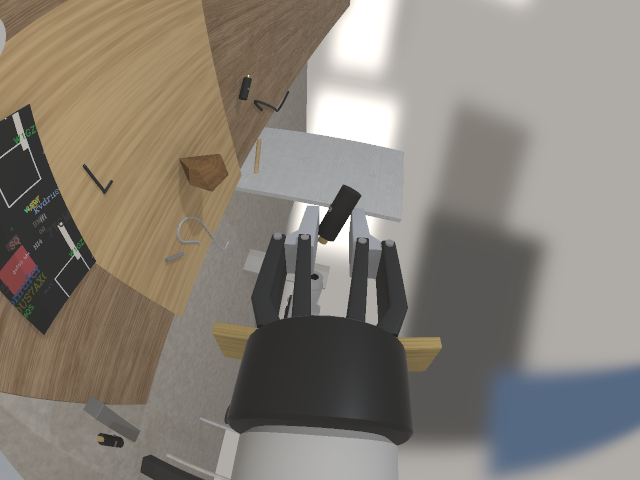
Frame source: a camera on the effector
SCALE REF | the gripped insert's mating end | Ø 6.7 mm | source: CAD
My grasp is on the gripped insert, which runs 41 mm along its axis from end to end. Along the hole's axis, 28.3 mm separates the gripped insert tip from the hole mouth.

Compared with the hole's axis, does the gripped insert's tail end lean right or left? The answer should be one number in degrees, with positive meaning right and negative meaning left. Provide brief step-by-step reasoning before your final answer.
Leading end at [321, 241]
30 mm back along its center line: [343, 205]
If it were straight, that would be at [332, 203]
The difference has a component of 11.2 px right
At about 1.56 px/mm, that's 11.2 / 1.56 = 7.2 mm
Its tail end leans asin(7.2 / 30) = 14° that way, so its leading end points left
Answer: 14

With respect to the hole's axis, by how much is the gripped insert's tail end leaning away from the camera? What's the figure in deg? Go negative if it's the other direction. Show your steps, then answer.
If it were straight, the gripped insert would be seen about 58° from end-on
It's seen about 68° from end-on
Its tail end leans 68 - 58 = 10° away from the camera, so its leading end points towards the camera
Answer: 10

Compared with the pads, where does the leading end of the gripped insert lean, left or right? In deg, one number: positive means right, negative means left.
-26
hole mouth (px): [314, 276]
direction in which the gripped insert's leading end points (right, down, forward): [-0.47, 0.80, 0.38]
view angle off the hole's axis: 50°
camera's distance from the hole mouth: 20.1 cm
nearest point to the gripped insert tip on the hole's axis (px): [322, 245]
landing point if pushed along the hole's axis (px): [313, 272]
